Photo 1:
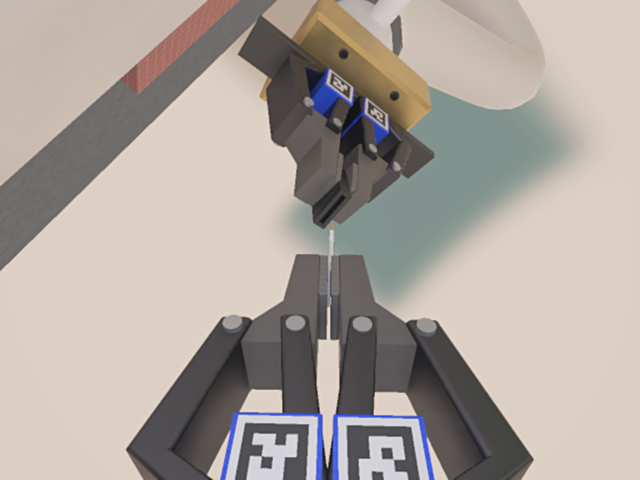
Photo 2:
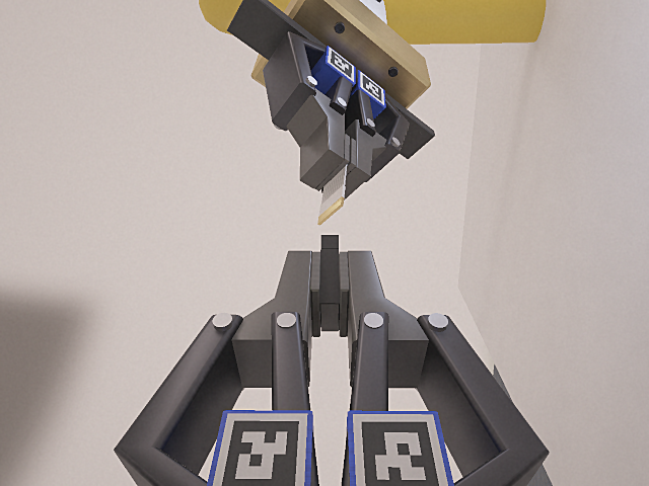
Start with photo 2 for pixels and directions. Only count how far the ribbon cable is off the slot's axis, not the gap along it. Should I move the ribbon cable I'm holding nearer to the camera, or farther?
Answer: I should move it nearer.

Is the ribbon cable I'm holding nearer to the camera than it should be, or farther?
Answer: It's farther than it should be.

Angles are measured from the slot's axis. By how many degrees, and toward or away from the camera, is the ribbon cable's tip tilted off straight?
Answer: 4 degrees, toward the camera.

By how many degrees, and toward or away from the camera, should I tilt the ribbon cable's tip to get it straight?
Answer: 4 degrees, away from the camera.

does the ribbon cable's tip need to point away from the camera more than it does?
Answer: yes

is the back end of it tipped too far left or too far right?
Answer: right

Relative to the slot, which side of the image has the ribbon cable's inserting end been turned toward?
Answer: Left
